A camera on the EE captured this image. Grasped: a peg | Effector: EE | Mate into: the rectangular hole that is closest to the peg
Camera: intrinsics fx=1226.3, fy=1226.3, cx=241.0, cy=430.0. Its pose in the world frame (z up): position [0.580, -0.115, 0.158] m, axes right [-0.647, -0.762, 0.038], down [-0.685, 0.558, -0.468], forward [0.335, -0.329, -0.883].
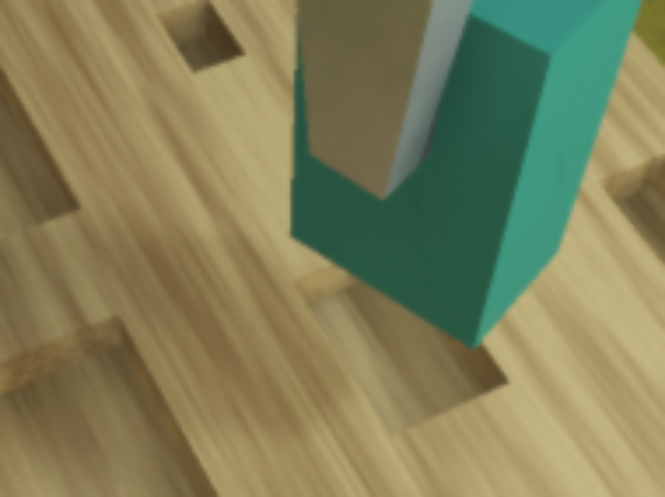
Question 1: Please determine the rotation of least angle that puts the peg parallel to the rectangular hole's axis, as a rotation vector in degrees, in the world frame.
[1, -4, 0]
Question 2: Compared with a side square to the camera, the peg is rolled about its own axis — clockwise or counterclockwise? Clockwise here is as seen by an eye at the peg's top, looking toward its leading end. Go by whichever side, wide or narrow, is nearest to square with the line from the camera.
Clockwise
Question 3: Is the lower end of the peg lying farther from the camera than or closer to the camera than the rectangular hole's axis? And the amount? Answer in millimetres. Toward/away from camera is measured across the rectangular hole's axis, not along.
0.0 mm
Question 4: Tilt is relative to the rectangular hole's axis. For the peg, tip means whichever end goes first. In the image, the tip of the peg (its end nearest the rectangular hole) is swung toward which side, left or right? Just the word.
right
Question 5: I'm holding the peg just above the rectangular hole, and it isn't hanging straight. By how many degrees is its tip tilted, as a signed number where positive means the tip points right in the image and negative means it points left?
4°
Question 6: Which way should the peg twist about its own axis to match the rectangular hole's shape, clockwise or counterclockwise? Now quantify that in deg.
Clockwise, 23°
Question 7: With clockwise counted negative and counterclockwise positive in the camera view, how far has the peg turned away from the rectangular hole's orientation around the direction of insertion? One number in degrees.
+23°
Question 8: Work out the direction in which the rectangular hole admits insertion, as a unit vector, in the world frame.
[0.00, 0.00, -1.00]
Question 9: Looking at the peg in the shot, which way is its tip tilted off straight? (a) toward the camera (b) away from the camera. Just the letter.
a
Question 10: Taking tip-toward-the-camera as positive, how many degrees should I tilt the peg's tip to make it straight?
-2 degrees
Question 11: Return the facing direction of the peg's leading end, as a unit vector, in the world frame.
[-0.07, -0.01, -1.00]
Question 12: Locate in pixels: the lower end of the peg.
[423, 244]
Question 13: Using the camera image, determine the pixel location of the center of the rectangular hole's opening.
[399, 330]
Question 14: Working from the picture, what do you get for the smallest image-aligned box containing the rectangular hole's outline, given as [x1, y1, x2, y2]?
[291, 233, 510, 437]
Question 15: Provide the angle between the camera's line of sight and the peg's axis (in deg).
40°
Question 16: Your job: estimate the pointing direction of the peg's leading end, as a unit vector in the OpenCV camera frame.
[0.01, 0.51, 0.86]
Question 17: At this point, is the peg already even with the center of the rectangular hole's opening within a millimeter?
No
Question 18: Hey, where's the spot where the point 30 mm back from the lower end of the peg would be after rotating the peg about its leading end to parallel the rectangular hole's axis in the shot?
[474, 63]
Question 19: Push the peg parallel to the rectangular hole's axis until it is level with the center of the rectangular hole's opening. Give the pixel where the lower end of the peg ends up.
[398, 330]
